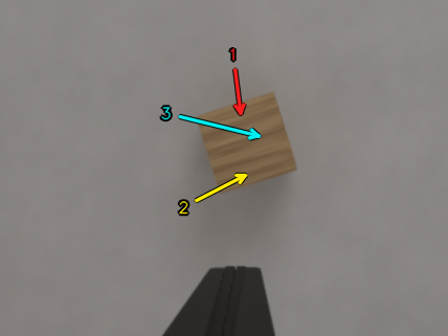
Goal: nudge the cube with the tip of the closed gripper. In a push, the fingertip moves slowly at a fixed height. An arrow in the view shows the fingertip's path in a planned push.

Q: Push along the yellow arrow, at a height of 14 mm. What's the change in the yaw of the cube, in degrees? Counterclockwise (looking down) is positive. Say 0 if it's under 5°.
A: 16
